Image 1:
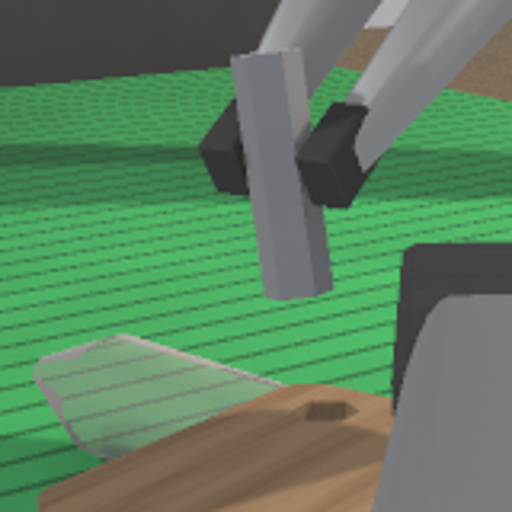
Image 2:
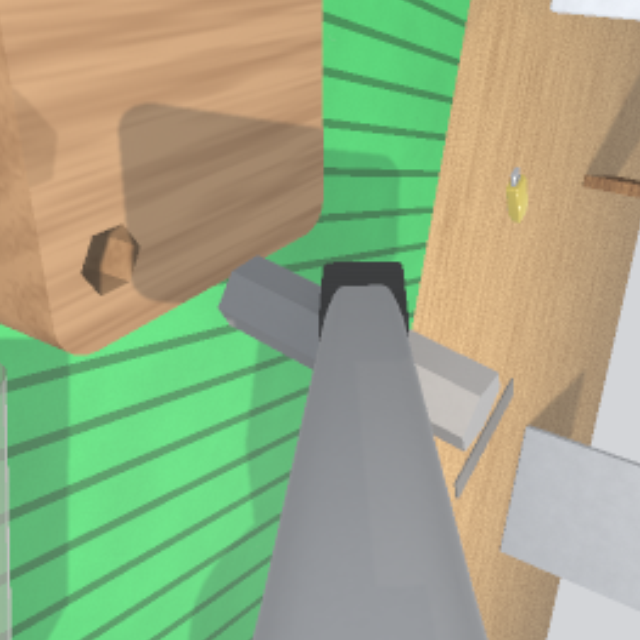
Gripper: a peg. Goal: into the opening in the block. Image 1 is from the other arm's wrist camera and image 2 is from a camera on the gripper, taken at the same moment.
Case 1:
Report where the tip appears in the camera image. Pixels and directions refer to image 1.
[299, 293]
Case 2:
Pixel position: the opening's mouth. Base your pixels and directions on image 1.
[326, 410]
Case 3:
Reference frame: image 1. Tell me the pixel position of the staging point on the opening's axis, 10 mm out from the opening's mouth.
[326, 357]
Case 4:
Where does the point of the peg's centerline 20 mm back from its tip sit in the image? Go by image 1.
[283, 179]
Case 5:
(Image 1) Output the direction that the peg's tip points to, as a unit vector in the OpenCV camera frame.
[0.11, 0.98, 0.17]
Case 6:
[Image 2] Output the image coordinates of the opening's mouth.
[111, 259]
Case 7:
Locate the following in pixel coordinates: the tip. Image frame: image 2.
[243, 290]
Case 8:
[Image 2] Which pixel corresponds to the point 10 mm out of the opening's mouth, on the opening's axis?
[156, 274]
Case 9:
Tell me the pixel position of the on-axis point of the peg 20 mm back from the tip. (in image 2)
[350, 344]
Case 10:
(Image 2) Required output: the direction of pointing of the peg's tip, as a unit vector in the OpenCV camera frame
[-0.85, -0.38, 0.37]
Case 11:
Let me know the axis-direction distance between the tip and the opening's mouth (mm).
23 mm
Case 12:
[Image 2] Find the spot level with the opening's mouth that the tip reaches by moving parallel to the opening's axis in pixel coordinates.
[139, 256]
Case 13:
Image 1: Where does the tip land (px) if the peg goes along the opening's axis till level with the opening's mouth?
[299, 417]
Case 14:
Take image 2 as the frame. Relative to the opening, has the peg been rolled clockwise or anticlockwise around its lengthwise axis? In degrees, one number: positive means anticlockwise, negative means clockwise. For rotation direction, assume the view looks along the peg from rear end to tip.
4
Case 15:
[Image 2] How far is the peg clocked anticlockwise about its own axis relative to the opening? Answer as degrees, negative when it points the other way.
4
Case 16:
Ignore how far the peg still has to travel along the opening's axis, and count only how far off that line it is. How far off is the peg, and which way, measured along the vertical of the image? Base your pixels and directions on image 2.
2 mm toward the top
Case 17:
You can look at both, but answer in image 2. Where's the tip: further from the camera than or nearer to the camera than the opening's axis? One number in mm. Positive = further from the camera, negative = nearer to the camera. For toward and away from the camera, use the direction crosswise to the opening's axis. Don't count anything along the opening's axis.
6
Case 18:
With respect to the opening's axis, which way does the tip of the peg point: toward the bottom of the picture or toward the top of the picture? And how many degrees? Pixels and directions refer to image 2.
Up, 8°
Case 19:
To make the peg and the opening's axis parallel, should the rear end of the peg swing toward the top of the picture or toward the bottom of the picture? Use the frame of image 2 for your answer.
Up
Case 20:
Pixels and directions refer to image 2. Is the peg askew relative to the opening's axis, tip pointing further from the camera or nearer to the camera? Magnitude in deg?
Nearer, 6°
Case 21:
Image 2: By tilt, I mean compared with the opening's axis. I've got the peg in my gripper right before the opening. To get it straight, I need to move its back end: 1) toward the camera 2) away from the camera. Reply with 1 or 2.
1
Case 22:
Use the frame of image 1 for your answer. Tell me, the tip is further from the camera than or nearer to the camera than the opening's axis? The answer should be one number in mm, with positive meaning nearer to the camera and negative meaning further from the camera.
4
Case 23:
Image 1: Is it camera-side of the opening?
Yes.
